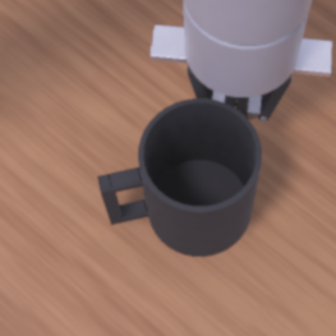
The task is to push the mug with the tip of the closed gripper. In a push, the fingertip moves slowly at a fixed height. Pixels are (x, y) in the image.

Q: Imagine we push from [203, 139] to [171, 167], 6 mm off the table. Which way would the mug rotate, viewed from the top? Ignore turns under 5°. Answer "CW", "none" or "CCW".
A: CCW
